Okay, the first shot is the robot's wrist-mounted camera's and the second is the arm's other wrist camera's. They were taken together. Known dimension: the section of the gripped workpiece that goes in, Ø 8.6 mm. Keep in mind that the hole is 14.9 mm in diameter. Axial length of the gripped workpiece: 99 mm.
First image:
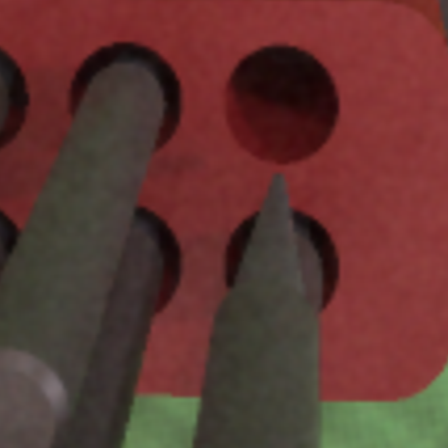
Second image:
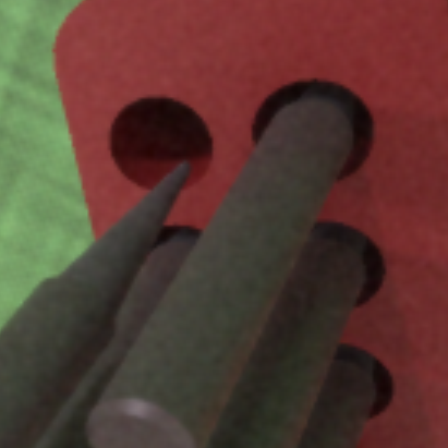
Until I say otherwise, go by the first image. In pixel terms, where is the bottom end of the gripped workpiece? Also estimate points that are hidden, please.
(278, 180)

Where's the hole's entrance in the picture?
(281, 104)

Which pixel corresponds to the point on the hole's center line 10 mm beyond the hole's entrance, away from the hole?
(278, 137)

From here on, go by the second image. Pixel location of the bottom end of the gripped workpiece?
(185, 167)

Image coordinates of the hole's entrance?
(159, 145)

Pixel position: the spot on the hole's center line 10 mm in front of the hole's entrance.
(134, 179)

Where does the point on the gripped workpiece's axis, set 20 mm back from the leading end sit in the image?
(126, 244)

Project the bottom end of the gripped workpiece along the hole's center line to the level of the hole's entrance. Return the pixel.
(203, 142)

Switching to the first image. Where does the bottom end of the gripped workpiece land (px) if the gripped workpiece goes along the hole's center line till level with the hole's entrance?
(280, 153)

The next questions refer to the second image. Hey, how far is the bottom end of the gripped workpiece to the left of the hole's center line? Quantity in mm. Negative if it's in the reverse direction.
-4.6

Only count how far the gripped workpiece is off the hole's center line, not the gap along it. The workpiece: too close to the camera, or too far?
Too close

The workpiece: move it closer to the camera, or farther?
Farther

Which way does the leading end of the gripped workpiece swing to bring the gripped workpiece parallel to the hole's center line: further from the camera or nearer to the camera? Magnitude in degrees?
1° further

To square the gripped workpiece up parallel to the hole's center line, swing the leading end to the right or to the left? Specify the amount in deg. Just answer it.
2° left

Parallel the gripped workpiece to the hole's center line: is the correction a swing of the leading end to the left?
yes

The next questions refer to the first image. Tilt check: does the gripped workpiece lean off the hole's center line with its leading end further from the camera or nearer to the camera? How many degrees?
2° further

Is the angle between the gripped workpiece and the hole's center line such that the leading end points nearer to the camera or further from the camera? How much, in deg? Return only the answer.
2° further
